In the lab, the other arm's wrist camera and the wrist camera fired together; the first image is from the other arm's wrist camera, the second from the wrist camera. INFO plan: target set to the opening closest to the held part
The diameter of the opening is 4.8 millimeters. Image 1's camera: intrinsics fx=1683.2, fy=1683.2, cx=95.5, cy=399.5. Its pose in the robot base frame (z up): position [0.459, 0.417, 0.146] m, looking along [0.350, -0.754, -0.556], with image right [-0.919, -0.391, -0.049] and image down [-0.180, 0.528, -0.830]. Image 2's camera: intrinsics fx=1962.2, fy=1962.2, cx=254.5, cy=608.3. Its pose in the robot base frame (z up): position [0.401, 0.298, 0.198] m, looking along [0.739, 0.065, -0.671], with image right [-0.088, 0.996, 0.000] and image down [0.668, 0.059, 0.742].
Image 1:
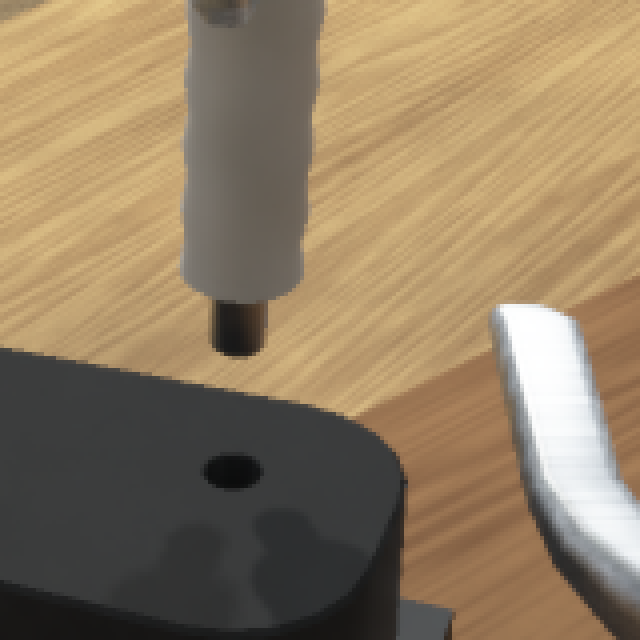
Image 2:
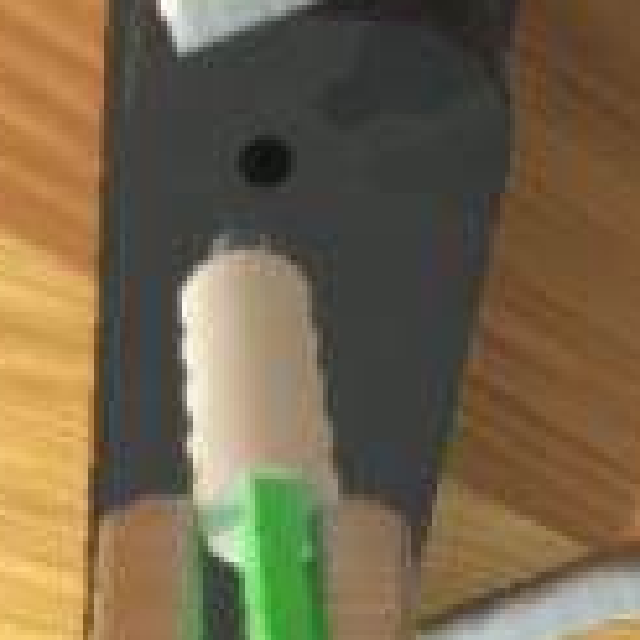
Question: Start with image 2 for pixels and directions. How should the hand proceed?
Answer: Tilt the held part's back end 3.6° left and 3.6° to the far side, pivoting on its leading end. Move the held part 2 mm right. Then guide it straight in.

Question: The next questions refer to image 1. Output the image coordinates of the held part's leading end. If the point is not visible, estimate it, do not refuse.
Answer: (237, 341)

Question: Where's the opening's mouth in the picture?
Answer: (232, 471)

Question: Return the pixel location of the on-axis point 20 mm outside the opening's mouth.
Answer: (231, 264)

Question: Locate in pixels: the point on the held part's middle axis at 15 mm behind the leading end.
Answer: (246, 183)

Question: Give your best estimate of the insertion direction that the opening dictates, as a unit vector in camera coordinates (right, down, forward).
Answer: [0.05, 0.83, 0.56]

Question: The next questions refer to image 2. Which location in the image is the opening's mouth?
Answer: (268, 163)

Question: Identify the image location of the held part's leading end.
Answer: (240, 250)

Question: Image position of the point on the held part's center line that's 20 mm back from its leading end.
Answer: (256, 407)

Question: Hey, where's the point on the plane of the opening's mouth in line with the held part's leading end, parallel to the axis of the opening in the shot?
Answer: (241, 164)

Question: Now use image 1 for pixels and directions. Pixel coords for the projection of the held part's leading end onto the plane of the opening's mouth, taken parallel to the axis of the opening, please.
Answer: (237, 456)
